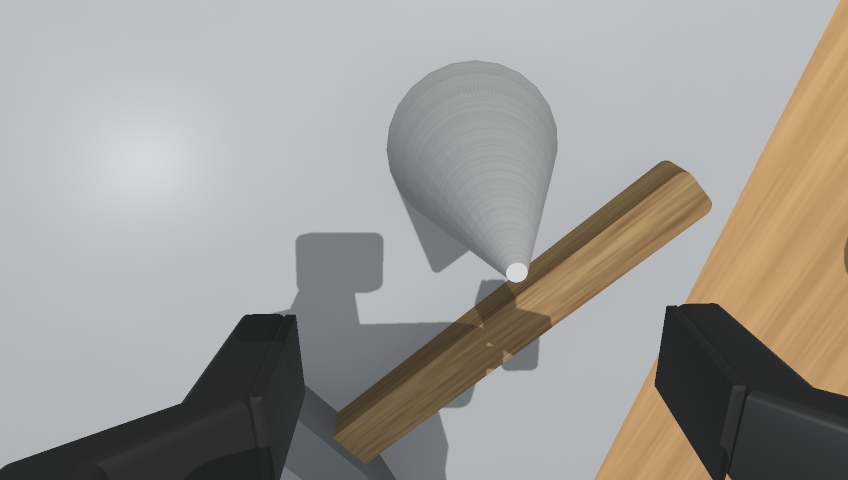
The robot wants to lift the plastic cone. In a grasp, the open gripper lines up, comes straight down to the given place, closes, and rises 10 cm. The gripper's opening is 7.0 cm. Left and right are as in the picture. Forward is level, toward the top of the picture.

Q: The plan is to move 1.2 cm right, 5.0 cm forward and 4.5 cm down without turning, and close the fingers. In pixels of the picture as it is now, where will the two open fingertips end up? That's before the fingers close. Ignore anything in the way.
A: [373, 65] and [670, 57]

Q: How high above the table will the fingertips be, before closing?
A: 11.2 cm

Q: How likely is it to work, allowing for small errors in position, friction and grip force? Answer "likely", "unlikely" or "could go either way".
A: unlikely

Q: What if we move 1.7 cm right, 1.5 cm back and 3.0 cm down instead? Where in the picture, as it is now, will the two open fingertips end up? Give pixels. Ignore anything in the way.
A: [397, 338] and [672, 332]

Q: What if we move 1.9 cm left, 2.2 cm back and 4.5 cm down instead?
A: [271, 329] and [518, 323]

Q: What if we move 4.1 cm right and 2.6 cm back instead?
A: [501, 455] and [830, 448]

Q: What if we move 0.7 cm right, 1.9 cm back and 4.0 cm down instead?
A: [359, 331] and [616, 325]

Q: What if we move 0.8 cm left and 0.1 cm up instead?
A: [260, 357] and [620, 348]

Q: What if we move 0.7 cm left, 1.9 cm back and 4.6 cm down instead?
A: [315, 320] and [562, 314]
